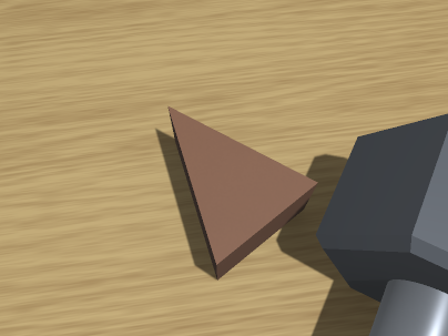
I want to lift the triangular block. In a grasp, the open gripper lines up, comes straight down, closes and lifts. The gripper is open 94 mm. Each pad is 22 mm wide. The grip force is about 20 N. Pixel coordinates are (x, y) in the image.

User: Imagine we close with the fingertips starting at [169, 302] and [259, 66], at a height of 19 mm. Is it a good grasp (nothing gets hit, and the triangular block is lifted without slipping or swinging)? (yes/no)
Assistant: yes
